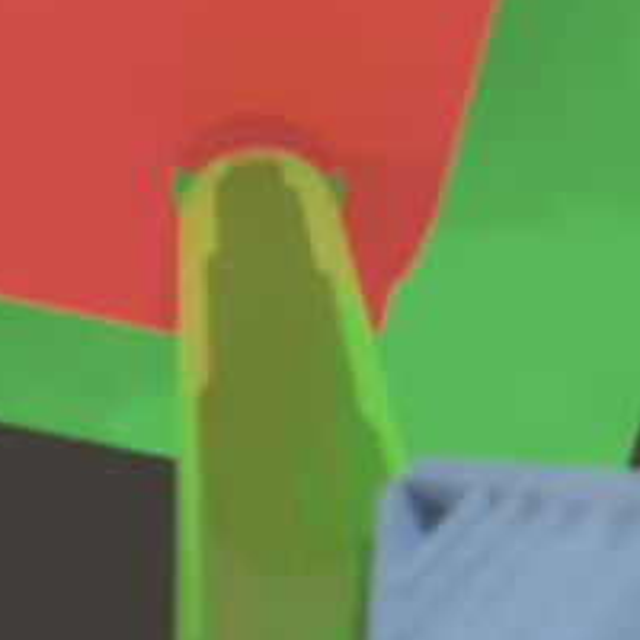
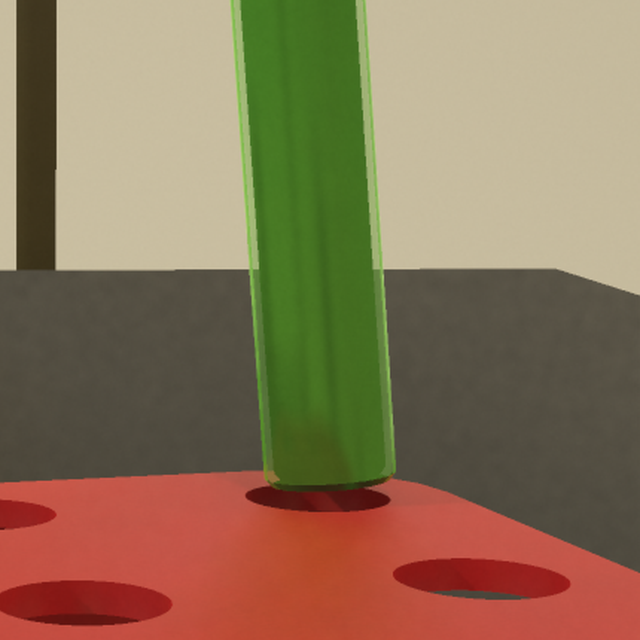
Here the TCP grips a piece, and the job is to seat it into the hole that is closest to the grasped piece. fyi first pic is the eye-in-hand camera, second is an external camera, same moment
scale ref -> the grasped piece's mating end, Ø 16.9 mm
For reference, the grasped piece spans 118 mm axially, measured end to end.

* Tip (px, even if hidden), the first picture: (259, 221)
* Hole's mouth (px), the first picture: (256, 196)
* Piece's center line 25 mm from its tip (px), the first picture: (269, 302)
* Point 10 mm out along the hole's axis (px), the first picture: (252, 229)
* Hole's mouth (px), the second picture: (317, 497)
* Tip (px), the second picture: (330, 481)
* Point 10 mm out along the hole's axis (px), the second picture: (319, 421)
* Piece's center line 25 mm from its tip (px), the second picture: (317, 291)
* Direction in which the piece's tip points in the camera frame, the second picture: [0.09, 0.99, 0.11]
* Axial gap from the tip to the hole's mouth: 2 mm
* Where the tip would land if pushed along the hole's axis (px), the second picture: (329, 495)
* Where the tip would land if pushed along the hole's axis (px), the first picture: (259, 215)
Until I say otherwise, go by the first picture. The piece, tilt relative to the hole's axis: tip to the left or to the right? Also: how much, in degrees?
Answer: 4.2 degrees left
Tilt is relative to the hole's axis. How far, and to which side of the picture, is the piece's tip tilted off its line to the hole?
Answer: 4.2° to the left
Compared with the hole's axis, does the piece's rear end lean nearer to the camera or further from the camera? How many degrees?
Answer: 3.7 degrees nearer
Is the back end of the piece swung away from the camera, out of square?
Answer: No
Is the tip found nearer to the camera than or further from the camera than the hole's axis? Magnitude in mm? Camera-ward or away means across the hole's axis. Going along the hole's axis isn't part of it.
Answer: 2 mm further
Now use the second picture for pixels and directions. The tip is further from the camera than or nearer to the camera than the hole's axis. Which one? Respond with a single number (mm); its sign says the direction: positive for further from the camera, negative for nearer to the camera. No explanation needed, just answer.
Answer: +2
